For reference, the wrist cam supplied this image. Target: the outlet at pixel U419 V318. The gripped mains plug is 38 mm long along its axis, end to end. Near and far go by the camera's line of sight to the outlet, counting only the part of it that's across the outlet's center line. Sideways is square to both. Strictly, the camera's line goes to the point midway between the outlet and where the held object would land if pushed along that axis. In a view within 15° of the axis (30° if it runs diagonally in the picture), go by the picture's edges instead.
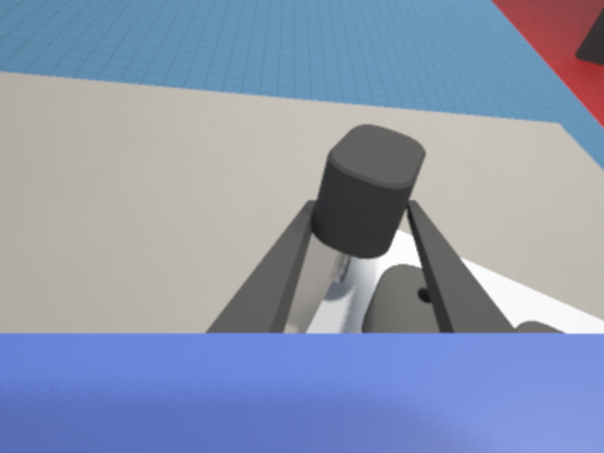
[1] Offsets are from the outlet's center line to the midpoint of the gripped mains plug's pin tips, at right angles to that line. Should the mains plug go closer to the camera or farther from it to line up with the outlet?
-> Closer
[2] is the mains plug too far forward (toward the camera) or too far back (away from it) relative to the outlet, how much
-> too far back, 2.6 mm
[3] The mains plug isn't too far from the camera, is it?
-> Yes, it is.
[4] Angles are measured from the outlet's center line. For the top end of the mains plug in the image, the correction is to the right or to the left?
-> right
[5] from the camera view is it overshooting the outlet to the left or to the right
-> to the left
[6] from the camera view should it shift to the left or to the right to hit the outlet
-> to the right
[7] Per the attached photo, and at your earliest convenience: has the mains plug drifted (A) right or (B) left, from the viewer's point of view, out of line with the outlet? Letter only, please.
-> B
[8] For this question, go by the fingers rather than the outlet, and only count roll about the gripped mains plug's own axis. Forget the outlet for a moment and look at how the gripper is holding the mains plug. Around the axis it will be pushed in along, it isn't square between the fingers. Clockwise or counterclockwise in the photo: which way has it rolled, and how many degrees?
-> clockwise, 16 degrees
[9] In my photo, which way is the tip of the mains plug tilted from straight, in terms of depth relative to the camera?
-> Toward the camera
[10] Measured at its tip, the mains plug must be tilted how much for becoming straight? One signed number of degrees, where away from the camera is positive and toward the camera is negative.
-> +11°
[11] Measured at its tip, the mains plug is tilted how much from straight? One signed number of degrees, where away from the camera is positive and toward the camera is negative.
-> -11°
